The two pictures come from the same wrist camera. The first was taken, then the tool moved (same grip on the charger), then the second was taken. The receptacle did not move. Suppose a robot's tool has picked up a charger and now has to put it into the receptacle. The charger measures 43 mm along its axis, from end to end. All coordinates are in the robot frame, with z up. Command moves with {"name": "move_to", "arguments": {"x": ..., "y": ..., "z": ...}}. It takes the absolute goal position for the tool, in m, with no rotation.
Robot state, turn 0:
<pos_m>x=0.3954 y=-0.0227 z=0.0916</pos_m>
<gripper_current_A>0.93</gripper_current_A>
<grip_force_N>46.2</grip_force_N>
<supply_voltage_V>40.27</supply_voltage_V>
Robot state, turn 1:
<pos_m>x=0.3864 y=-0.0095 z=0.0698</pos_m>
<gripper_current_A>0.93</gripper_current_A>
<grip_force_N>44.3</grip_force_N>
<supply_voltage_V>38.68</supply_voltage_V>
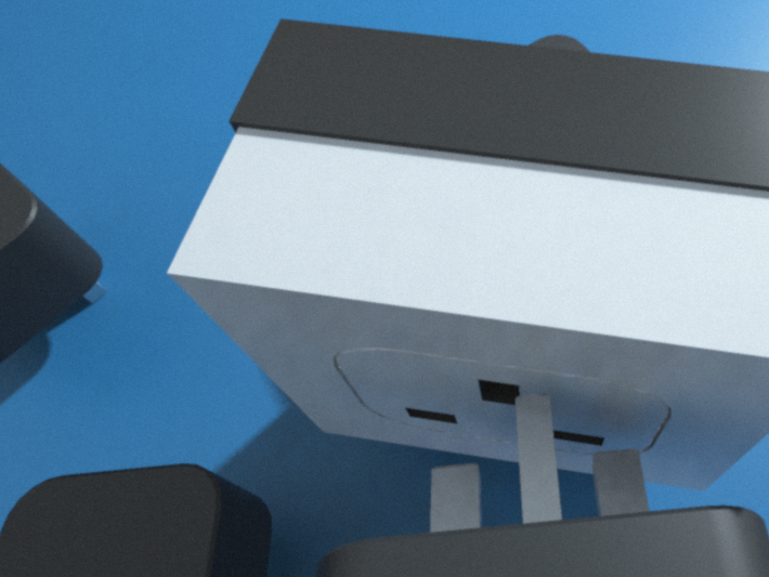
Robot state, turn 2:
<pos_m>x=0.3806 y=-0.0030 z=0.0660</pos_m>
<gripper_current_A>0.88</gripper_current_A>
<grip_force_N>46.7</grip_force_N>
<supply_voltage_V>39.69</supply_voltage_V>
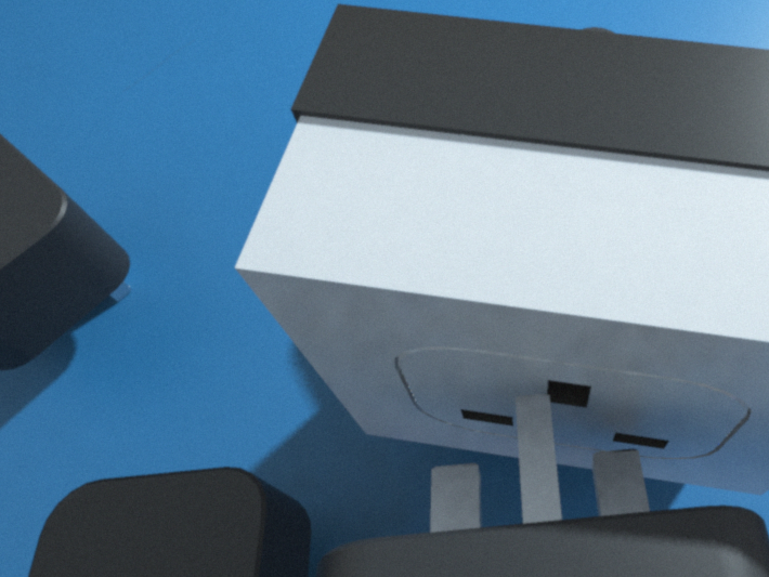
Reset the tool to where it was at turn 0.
{"name": "move_to", "arguments": {"x": 0.3954, "y": -0.0227, "z": 0.0916}}
